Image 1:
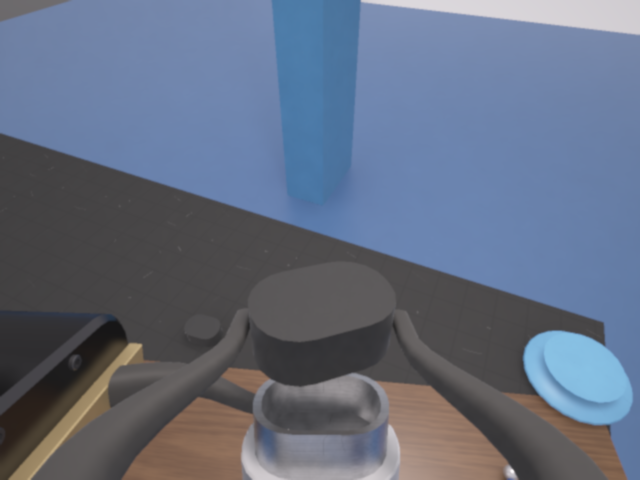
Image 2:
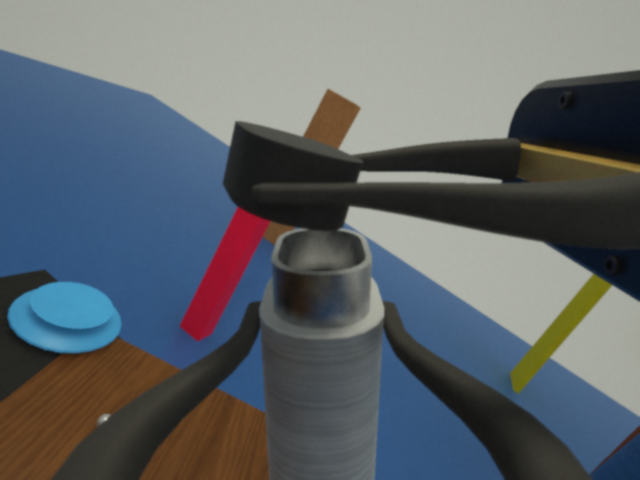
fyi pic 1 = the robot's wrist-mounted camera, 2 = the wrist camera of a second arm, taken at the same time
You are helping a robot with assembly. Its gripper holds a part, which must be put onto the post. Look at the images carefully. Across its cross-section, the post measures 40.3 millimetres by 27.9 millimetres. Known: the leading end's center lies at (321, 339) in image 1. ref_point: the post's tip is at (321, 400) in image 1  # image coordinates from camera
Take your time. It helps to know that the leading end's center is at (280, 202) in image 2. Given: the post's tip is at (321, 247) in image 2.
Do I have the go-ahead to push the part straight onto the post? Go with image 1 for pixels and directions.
No. Swing the part's tail end 15.7° to the far side, pivoting on its leading end. Turn it 21.3° clockwise, as seen from its tail end. Shift the part 11.6 mm to the near side. Then slide it straight on.
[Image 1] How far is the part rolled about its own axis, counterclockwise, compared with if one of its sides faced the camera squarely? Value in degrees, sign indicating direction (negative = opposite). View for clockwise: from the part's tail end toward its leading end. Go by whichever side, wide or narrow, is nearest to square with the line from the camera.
22.1
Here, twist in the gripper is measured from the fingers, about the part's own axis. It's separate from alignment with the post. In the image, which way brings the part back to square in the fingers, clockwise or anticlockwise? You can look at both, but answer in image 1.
clockwise
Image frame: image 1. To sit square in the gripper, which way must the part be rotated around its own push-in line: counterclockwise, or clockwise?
It must be rotated clockwise, by 21.1 degrees.
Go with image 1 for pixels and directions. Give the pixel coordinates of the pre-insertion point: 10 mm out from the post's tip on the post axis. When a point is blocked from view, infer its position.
(321, 371)
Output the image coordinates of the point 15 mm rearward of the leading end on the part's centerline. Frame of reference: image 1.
(322, 303)
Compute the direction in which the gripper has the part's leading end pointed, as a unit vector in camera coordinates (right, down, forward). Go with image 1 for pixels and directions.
[-0.02, 0.85, 0.53]
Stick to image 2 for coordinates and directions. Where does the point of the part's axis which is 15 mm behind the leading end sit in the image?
(294, 150)
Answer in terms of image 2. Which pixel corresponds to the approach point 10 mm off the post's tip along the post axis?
(321, 214)
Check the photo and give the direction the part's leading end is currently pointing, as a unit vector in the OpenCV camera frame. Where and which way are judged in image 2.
[-0.27, 0.92, 0.29]
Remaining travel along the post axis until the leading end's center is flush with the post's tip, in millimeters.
13.5 mm
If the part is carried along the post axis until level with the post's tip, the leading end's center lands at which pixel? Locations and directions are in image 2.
(282, 247)
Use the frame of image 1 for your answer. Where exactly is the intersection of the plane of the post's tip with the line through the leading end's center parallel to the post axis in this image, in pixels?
(321, 376)
